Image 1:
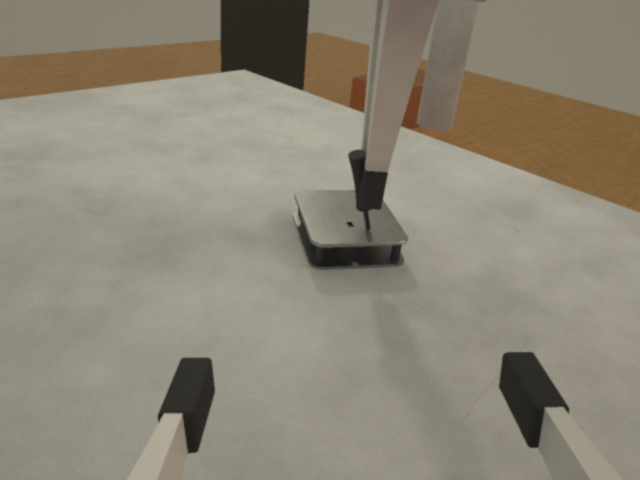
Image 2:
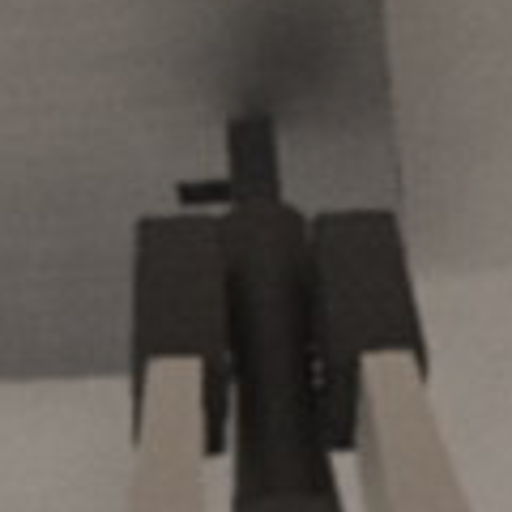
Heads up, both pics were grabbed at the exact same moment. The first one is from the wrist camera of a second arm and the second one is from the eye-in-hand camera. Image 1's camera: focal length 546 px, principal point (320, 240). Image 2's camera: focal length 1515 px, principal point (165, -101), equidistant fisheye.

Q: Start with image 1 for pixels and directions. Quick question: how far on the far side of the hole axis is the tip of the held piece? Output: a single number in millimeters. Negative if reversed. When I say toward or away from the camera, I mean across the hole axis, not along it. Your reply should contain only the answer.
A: -3

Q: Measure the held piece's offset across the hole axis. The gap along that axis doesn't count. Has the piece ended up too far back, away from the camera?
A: No

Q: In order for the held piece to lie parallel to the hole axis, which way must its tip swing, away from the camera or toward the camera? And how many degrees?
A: Toward, 9°

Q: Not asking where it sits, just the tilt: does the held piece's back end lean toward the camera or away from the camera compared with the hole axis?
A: Toward

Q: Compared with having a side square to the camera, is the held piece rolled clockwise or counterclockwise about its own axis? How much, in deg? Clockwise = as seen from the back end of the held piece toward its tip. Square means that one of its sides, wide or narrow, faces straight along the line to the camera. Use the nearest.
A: Unclear from this view: somewhere between 26° clockwise and 25° counterclockwise. A closer look or another angle would help.

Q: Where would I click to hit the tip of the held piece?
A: (367, 227)

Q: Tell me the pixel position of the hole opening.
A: (350, 224)

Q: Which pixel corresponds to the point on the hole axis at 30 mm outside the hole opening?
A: (356, 172)

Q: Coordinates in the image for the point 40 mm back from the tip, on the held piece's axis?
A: (358, 161)

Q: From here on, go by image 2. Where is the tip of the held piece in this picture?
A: (249, 126)

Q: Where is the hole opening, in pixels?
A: (205, 193)

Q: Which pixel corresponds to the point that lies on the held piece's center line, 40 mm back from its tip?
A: (283, 477)

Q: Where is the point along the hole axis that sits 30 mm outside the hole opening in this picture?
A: (181, 384)

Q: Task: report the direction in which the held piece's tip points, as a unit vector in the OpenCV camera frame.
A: [-0.03, -0.61, 0.79]

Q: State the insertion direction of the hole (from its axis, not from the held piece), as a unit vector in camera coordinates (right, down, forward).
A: [0.09, -0.38, 0.92]

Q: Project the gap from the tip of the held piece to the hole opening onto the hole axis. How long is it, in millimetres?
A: 1 mm

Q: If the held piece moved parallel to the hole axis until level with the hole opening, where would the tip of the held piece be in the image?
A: (250, 120)

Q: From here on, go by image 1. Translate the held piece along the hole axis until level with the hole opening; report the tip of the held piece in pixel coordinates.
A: (367, 229)

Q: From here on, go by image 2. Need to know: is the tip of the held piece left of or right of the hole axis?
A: Right

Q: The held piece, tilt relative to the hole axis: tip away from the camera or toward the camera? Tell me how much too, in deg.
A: Toward, 14°

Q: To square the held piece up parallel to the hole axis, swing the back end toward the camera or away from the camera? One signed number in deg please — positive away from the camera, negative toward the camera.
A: -14

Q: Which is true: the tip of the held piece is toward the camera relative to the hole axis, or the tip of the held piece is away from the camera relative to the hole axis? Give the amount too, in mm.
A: Toward, 9 mm

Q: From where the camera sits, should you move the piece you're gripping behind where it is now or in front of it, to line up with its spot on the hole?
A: Behind
